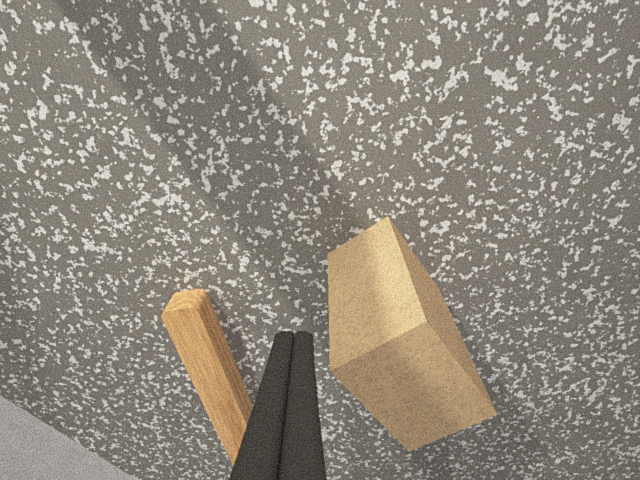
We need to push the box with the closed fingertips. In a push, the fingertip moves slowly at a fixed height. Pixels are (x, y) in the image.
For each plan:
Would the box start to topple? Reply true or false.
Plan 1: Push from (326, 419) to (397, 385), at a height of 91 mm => true
